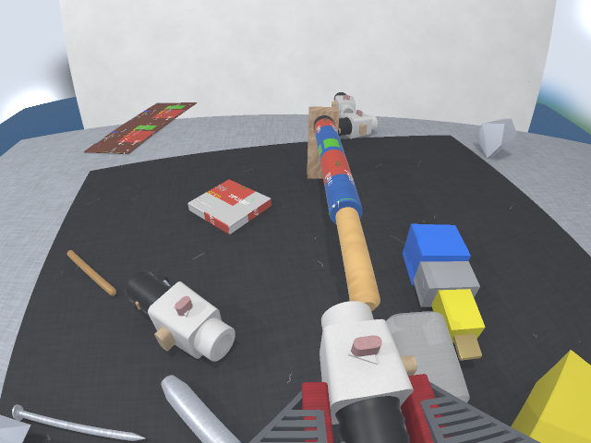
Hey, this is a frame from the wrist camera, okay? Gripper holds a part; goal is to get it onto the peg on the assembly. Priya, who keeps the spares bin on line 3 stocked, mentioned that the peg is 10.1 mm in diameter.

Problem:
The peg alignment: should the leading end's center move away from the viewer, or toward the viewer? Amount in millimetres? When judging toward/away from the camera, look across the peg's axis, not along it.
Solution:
Toward, 1 mm

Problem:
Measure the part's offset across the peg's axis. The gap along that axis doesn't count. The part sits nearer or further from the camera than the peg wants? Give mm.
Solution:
Further, 1 mm.

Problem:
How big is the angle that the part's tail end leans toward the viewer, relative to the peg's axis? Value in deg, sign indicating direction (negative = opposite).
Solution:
-2

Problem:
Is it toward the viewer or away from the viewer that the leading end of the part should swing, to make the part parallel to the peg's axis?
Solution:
Away

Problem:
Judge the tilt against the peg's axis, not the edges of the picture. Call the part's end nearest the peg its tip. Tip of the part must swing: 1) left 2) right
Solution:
2

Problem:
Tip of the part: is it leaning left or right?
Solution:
Left.
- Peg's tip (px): [366, 307]
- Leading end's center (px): [346, 316]
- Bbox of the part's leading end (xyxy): [321, 300, 370, 330]
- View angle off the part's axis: 56°
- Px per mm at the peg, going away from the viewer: 1.8
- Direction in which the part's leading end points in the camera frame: [-0.09, -0.62, 0.78]
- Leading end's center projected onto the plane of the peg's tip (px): [345, 314]
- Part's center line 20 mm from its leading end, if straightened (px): [353, 369]
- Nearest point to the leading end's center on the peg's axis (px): [366, 309]
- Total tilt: 5°
